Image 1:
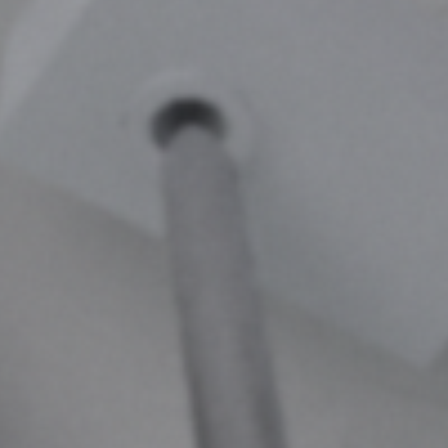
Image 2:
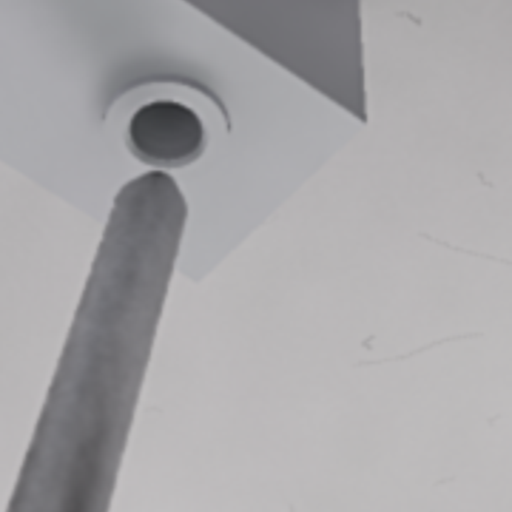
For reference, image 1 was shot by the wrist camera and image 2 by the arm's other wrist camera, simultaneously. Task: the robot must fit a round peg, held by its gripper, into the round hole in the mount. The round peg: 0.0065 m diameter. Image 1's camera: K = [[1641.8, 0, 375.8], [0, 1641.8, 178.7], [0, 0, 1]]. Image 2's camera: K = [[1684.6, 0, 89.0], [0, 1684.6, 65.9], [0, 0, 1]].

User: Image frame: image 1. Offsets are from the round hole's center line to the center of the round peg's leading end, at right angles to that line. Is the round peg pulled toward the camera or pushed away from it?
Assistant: pulled
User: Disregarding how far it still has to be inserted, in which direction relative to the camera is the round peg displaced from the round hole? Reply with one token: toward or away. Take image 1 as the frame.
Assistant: toward
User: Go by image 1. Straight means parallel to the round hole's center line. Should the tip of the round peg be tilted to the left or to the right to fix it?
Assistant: The tip should be tilted to the right.
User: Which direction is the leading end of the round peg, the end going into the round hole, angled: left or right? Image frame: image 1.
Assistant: left
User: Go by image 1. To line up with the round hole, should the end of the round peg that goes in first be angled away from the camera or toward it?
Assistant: away
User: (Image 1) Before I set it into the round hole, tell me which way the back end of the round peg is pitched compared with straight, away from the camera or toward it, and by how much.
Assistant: Away from the camera by 8°
